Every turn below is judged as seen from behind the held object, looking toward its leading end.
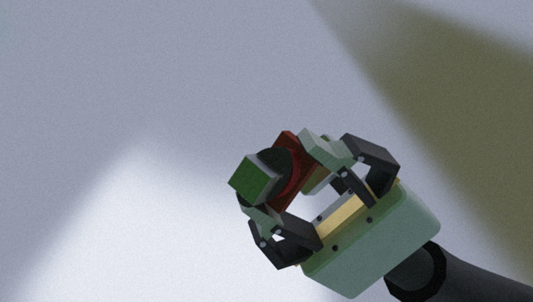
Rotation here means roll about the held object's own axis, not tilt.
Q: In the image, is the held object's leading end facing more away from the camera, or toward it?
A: toward
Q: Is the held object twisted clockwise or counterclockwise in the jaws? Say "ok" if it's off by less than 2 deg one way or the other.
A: clockwise
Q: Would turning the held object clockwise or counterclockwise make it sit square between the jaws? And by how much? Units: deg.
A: 11 deg counterclockwise
